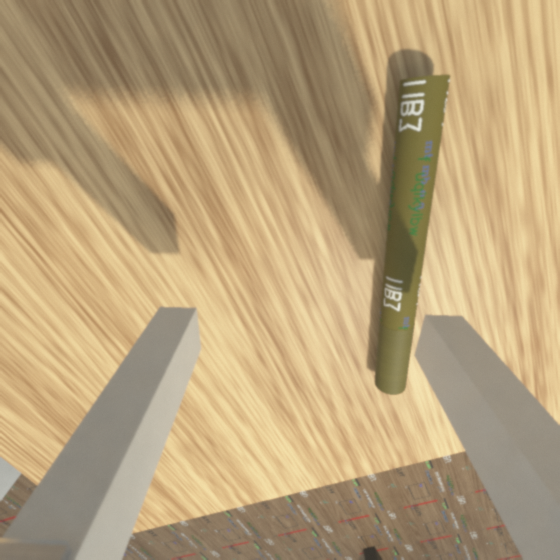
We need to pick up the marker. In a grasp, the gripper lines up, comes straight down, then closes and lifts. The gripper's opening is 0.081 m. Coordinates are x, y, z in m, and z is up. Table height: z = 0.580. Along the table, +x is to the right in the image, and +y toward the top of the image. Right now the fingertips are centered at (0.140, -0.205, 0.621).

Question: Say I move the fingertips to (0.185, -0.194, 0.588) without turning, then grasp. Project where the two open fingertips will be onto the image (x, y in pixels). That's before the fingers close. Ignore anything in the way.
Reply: (315, 264) and (498, 269)

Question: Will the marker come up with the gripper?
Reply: Yes.

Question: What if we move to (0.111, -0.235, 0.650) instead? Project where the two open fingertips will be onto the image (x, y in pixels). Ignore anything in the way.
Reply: (102, 450) and (344, 459)

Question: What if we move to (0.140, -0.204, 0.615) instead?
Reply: (203, 317) and (413, 323)
